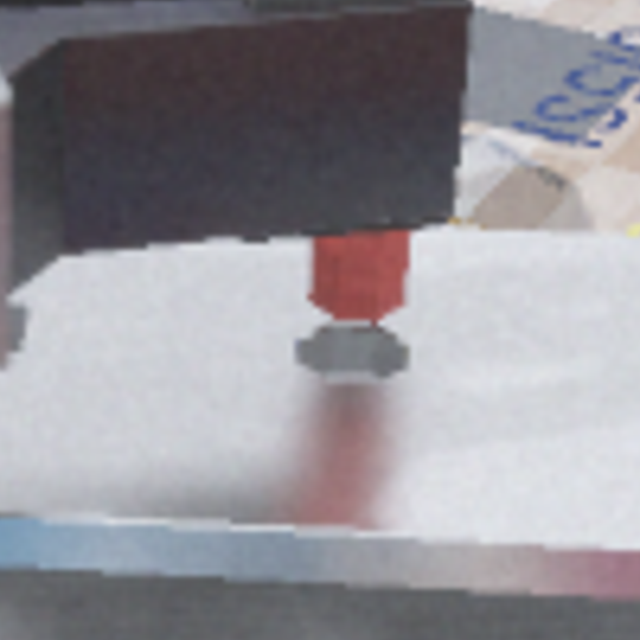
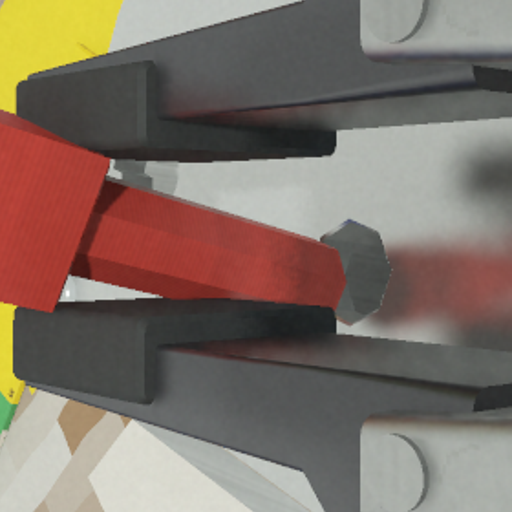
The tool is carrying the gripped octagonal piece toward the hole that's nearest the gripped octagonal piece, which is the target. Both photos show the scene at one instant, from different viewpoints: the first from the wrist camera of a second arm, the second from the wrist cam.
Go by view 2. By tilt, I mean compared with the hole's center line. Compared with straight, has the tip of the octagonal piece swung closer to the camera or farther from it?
farther
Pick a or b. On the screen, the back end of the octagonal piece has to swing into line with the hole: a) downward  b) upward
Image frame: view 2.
a
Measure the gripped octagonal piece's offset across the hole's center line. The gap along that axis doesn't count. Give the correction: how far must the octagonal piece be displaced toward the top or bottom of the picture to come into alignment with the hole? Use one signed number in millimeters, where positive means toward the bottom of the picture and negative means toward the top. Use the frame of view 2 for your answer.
-1.6 mm
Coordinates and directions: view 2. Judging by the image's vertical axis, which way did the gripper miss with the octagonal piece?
Down
